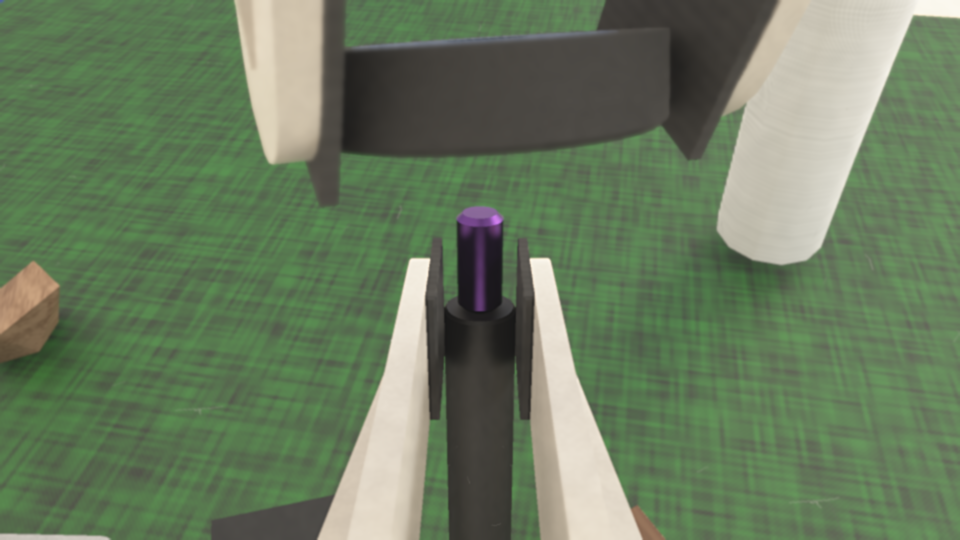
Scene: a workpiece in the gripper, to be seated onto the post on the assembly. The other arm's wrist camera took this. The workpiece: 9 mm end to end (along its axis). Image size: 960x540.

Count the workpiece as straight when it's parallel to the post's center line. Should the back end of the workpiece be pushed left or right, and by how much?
Right, 4°
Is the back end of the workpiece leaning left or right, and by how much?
Left, 4°
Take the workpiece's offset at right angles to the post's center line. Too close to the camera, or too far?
Too close.
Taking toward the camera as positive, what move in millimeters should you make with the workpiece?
-44 mm
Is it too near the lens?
Yes
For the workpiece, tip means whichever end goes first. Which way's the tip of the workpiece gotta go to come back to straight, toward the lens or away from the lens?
Away
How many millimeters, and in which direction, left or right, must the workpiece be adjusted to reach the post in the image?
1 mm, left
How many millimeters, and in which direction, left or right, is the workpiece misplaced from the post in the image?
1 mm, right
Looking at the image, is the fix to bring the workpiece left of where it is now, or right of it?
The fix is to bring it left.
